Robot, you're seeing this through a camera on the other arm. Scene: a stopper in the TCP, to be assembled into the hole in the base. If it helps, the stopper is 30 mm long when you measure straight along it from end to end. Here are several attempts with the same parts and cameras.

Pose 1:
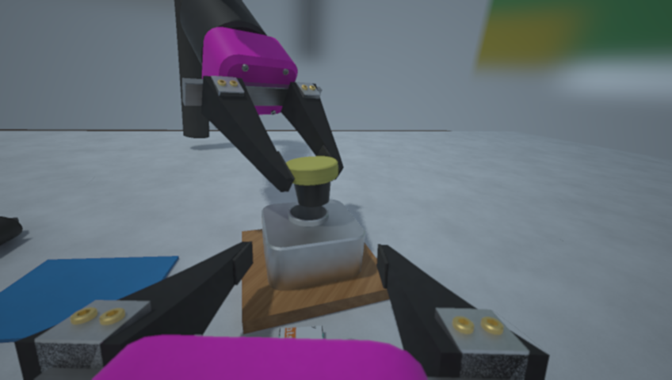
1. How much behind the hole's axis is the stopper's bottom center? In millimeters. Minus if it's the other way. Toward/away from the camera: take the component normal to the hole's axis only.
+2.3
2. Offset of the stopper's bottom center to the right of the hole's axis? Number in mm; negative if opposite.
+3.6
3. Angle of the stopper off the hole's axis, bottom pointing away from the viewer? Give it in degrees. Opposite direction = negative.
-2.2
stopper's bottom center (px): (313, 200)
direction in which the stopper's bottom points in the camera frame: [0.04, 0.94, 0.35]
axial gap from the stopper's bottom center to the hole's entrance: 7.5 mm

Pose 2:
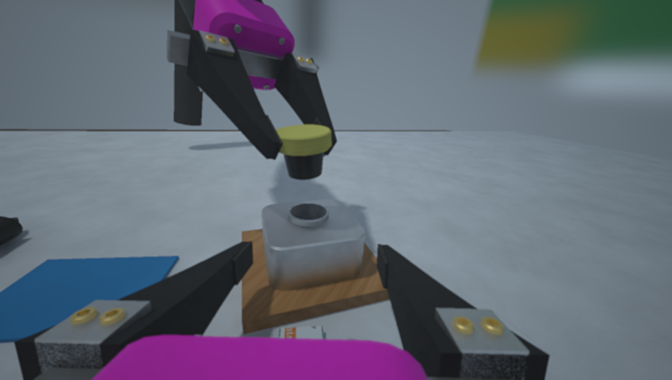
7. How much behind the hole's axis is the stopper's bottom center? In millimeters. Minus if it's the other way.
-1.0
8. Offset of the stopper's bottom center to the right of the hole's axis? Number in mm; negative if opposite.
-2.9
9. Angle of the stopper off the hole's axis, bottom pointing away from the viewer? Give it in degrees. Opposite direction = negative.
+3.6
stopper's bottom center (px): (305, 173)
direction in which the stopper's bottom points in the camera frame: [0.02, 0.90, 0.44]
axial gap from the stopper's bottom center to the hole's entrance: 30.1 mm

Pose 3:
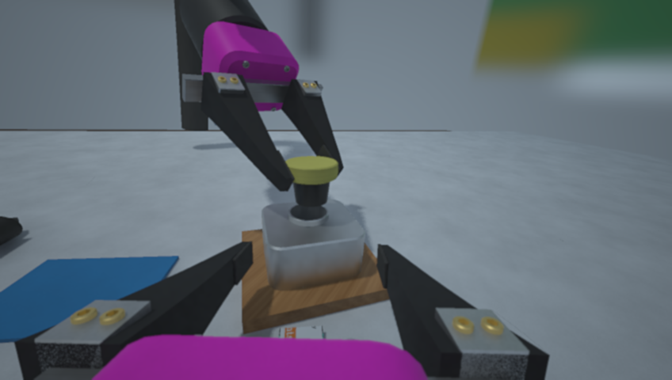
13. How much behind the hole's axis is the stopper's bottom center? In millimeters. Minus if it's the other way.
+2.0
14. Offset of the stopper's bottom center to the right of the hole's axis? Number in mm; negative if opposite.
+2.0
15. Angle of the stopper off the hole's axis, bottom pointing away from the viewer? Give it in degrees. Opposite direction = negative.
-2.5
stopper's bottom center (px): (311, 200)
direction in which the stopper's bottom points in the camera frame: [-0.03, 0.94, 0.34]
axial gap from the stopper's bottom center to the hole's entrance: 7.8 mm

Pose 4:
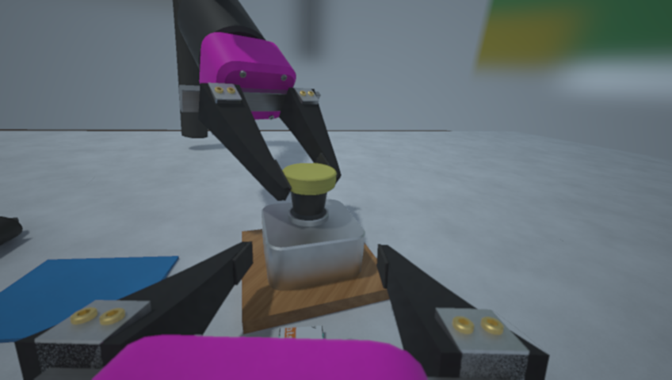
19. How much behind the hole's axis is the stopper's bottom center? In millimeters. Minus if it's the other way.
0.0
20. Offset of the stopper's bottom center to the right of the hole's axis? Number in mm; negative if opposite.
0.0
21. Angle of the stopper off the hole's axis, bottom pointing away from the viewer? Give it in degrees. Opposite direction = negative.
0.0
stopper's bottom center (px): (308, 208)
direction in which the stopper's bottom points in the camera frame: [-0.06, 0.92, 0.38]
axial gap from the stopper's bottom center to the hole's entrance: 2.4 mm

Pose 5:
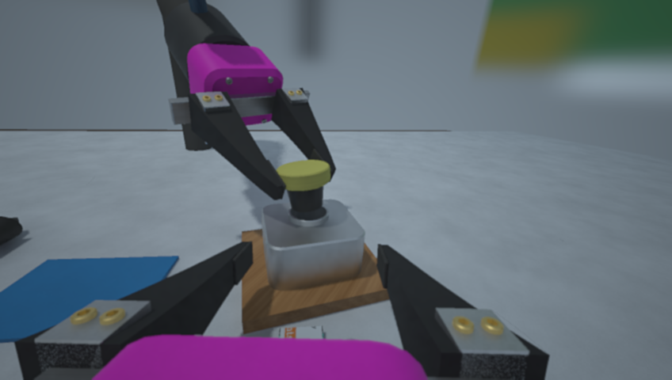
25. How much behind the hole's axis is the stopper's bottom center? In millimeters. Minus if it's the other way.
+1.5
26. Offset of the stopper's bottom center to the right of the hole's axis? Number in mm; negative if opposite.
-1.2
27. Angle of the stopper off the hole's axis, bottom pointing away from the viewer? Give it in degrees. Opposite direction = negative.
-1.0
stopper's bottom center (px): (307, 205)
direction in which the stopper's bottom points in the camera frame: [0.06, 0.93, 0.37]
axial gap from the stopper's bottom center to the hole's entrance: 4.3 mm
